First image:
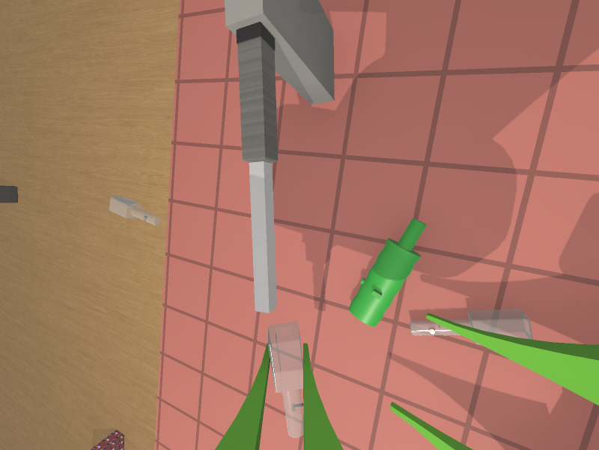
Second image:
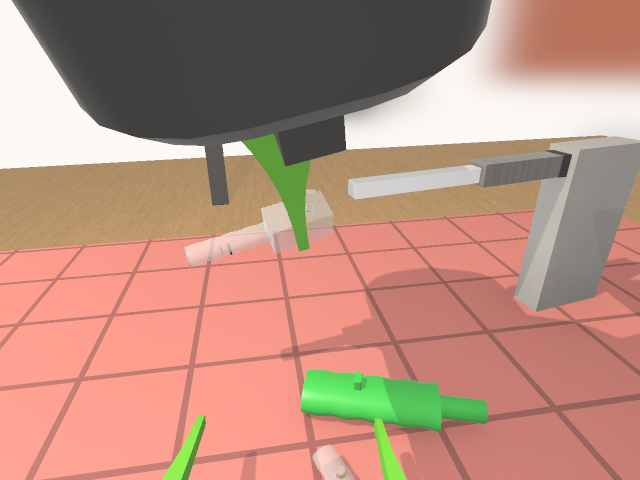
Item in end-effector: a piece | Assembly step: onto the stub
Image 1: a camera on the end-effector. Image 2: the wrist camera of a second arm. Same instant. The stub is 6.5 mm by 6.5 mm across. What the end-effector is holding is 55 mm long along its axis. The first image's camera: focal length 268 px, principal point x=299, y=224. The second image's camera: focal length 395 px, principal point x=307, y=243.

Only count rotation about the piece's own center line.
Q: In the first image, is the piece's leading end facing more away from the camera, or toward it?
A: Toward
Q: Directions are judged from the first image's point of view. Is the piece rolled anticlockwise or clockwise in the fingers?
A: Anticlockwise
